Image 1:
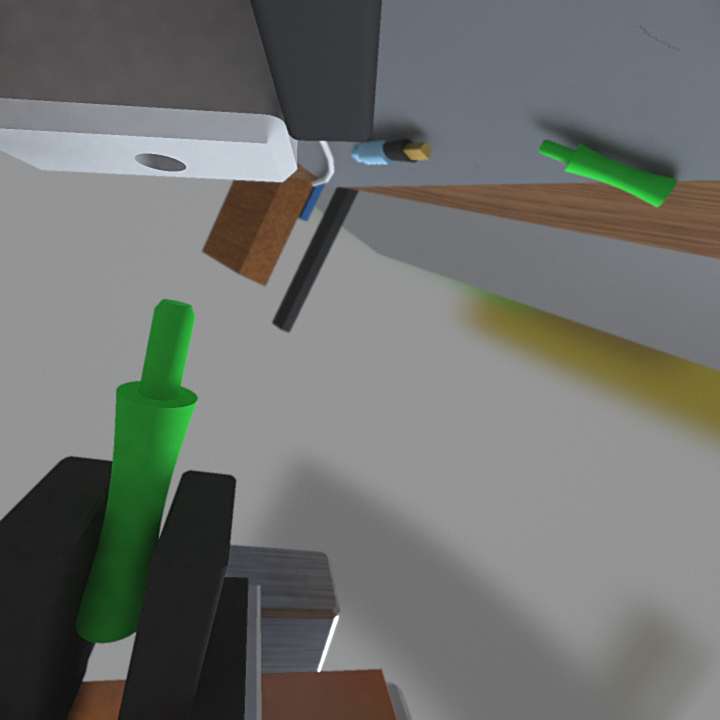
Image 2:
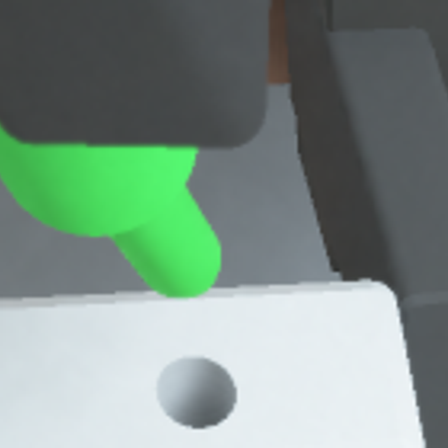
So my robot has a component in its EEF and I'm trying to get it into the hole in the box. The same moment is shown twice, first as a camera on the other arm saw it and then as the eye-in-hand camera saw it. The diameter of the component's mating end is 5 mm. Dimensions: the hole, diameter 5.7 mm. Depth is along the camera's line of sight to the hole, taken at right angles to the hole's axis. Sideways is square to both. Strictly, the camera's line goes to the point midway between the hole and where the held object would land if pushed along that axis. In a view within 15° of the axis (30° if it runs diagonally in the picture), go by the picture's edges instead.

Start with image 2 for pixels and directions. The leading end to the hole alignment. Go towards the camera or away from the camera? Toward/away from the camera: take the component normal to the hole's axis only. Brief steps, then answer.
Image 2: leading end at (187, 268), hole at (196, 392)
Image 1: leading end at (177, 302), hole at (161, 163)
Let g be the gap along the axis, d the offset away from image 2's camera, and s the offset to the right in image 2
s ≈ 0.9 mm
In image 2 it looks 7.0 mm out along the axis: 0.47 g + 0.88 d - 0.01 s = 7.0
In image 1 it looks 16.7 mm out along the axis: 0.95 g - 0.28 d - 0.12 s = 16.7
Solving: g = 17.3 mm, d = -1.3 mm
So: Away
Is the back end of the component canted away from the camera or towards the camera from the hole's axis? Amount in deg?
Towards, 3°
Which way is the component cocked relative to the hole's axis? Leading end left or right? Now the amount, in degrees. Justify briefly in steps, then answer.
Leading end at (187, 268)
10 mm back along its center line: (120, 172)
If it were straight, that would be at (167, 156)
The difference has a component of 49.1 px left
At about 19.93 px/mm, that's 49.1 / 19.93 = 2.5 mm
Its back end leans asin(2.5 / 10) = 14° that way, so its leading end points right
So: Right, 14°
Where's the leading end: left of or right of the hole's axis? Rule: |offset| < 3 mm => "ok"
ok
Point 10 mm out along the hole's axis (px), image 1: (164, 245)
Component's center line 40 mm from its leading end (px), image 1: (126, 558)
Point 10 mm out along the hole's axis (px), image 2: (181, 317)
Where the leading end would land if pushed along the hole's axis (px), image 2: (211, 406)
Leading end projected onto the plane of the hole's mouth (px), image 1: (172, 167)
